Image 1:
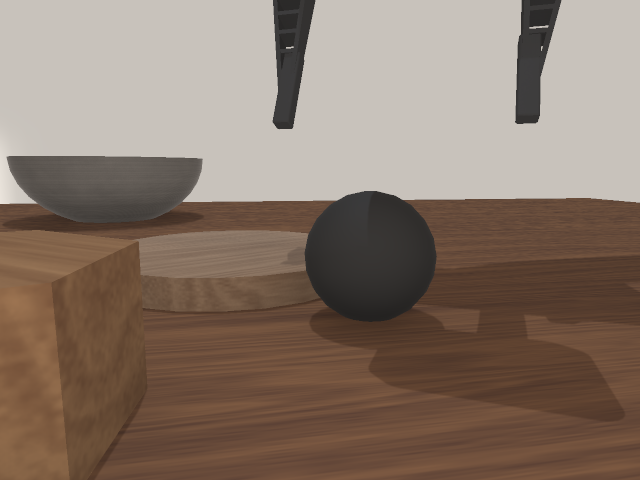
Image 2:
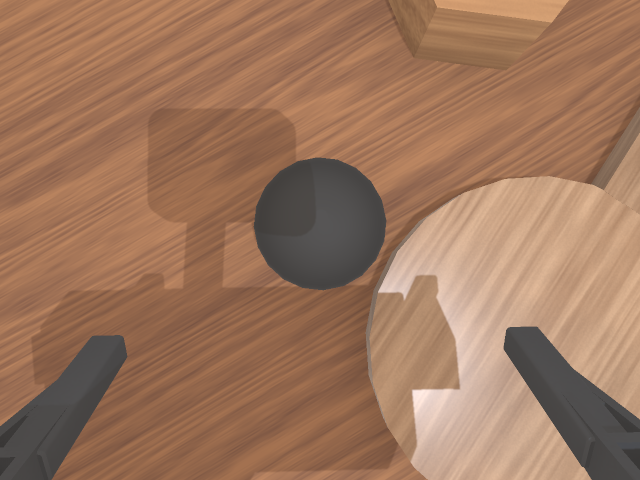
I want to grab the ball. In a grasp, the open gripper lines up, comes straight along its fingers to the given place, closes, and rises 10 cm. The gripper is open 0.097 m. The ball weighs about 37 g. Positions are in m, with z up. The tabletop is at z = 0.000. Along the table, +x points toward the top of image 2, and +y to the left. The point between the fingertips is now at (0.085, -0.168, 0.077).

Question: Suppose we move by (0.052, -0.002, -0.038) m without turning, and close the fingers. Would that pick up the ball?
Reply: No

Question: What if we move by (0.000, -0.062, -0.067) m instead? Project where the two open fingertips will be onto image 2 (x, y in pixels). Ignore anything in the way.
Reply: (349, 318) and (588, 314)

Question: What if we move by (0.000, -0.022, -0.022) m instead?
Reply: (227, 334) and (544, 327)

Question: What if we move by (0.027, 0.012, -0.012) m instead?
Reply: (104, 244) and (442, 238)

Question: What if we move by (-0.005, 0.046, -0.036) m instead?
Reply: (31, 343) and (323, 337)

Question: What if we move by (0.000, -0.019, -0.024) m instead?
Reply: (220, 333) and (534, 327)

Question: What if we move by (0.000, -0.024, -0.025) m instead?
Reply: (236, 333) and (546, 326)
